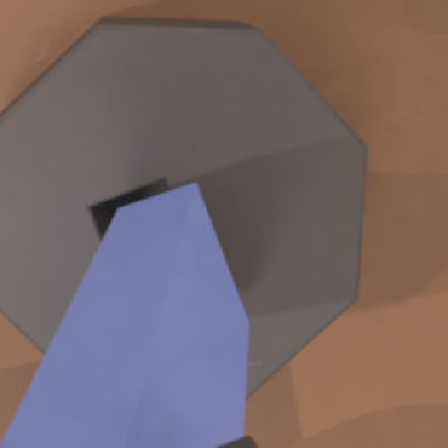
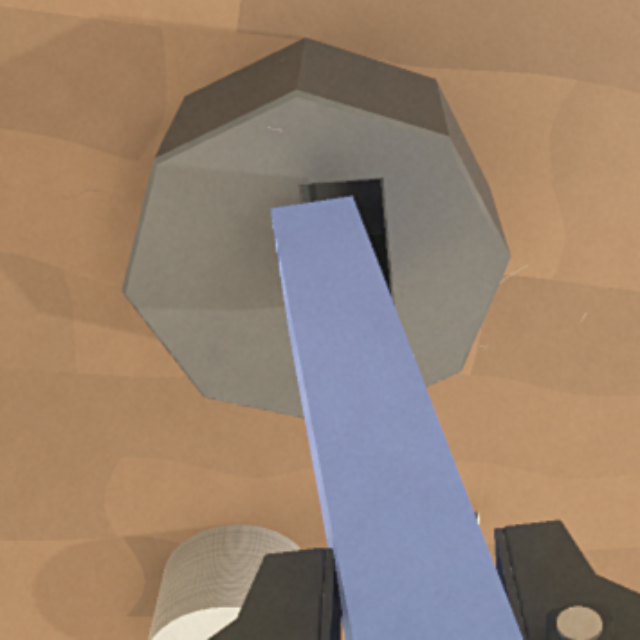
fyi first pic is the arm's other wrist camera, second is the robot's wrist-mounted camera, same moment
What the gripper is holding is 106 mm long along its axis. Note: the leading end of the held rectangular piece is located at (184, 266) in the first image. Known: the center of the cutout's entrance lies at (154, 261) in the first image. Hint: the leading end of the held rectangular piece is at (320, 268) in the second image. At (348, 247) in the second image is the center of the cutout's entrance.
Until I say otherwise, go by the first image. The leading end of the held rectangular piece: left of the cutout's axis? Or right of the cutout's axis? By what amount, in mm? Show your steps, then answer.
Tip at (184, 266), cutout at (154, 261)
Gap along the axis ≈ 8.4 mm
Pushed straight in, it lands at (181, 253)
Its miss has a component of 27.6 px right
Scale that way ≈ 5.12 px/mm
Offset = 27.6 / 5.12 = 5.4 mm
So: right, 5.4 mm
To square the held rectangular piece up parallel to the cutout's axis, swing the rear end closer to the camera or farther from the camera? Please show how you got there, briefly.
Tip at (184, 266)
50 mm back along its center line: (154, 392)
If it were straight, that would be at (207, 371)
The difference has a component of 12.7 px farther from the camera
At about 6.83 px/mm, that's 12.7 / 6.83 = 1.9 mm
Its rear end leans asin(1.9 / 50) = 2° that way, so its tip points closer to the camera
So: closer
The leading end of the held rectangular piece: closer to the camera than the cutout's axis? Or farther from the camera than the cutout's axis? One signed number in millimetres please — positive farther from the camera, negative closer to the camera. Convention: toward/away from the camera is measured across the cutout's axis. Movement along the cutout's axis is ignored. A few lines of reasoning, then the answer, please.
The first image: tip at (184, 266), cutout at (154, 261)
The second image: tip at (320, 268), cutout at (348, 247)
Let g be the gap along the axis, d the offset away from the first image's camera, and s the offset to the right in the first image
s ≈ 5.4 mm
In the first image it looks 1.5 mm out along the axis: 0.29 g + 0.96 d - 0.05 s = 1.5
In the second image it looks 4.3 mm out along the axis: 0.48 g - 0.87 d - 0.07 s = 4.3
Solving: g = 8.5 mm, d = -0.7 mm
So: -0.7
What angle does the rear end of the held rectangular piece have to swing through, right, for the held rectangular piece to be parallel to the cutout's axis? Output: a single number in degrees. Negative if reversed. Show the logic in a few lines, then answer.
Tip at (184, 266)
50 mm back along its center line: (154, 392)
If it were straight, that would be at (207, 371)
The difference has a component of 56.7 px left
At about 7.23 px/mm, that's 56.7 / 7.23 = 7.8 mm
Its rear end leans asin(7.8 / 50) = 9° that way, so its tip points right
So: 9
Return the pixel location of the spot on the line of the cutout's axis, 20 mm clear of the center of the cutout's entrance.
(158, 294)
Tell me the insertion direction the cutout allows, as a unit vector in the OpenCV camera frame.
[-0.06, -0.15, 0.99]
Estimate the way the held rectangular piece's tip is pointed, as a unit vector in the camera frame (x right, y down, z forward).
[0.09, -0.22, 0.97]
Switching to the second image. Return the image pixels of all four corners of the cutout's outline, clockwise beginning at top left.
(301, 185), (381, 179), (392, 304), (317, 310)
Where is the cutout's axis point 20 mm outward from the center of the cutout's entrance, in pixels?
(347, 299)
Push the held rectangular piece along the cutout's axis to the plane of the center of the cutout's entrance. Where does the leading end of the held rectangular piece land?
(321, 248)
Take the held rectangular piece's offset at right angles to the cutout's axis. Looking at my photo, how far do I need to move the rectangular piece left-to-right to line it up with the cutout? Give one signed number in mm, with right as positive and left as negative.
+5.4 mm
